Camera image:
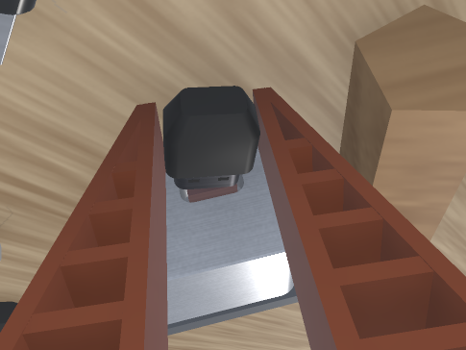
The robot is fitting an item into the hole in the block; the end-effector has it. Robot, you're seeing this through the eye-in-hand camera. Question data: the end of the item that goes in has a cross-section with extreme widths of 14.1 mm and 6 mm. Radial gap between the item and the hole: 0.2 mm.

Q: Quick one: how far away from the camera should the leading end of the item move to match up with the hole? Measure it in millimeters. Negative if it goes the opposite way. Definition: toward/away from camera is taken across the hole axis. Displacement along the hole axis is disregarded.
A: 0.3
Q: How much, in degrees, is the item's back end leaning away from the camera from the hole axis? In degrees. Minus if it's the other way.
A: 0
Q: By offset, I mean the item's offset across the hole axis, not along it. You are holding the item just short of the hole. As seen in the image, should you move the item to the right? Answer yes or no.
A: Yes
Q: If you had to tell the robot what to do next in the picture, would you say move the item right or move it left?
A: I'd say move it right.
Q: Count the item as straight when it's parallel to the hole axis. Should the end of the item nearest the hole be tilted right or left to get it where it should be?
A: right
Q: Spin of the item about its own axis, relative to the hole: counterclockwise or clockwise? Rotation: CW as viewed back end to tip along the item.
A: clockwise
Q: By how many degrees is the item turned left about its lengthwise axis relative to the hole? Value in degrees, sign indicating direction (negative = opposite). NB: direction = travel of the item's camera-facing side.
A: 5
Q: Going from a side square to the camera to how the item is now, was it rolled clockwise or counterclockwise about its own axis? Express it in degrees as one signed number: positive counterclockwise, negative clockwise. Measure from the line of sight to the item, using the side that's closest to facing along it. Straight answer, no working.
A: 11
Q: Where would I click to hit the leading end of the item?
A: (206, 176)
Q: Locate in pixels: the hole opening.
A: (211, 185)
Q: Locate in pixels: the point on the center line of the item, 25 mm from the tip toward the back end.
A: (213, 101)
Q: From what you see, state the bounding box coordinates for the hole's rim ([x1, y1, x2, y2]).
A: [179, 168, 243, 202]
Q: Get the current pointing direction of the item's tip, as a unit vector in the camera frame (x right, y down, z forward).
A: [-0.09, 0.62, 0.78]
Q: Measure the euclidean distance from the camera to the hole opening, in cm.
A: 12.0 cm
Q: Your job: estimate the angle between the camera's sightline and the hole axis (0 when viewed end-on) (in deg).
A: 31 deg
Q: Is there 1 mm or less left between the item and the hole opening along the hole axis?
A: no
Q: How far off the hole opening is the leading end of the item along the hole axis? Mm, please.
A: 4.5 mm
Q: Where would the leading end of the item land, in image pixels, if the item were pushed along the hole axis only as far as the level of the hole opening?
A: (208, 187)
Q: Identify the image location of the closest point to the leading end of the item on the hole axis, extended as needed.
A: (209, 174)
